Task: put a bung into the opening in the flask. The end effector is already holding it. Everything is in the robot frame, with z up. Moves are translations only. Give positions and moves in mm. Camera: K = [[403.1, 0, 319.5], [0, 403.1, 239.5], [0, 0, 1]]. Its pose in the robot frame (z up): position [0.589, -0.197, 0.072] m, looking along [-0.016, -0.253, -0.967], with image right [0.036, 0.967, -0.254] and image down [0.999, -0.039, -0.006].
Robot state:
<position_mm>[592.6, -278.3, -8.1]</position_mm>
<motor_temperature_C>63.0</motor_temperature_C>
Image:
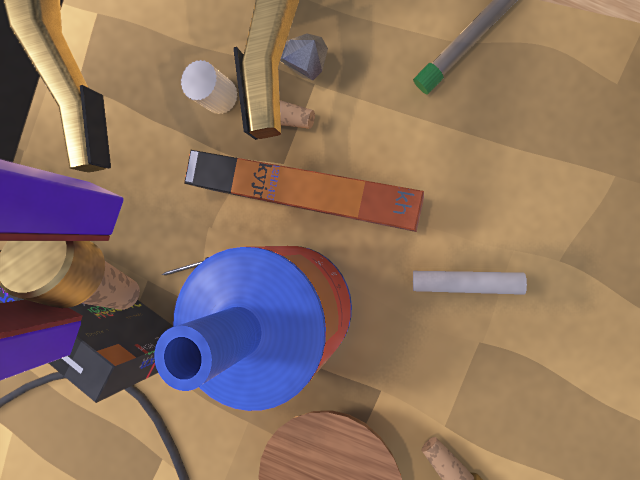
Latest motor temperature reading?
63.0 C
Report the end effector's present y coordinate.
-278.3 mm
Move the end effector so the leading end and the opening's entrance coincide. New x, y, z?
[612.6, -261.7, -12.2]
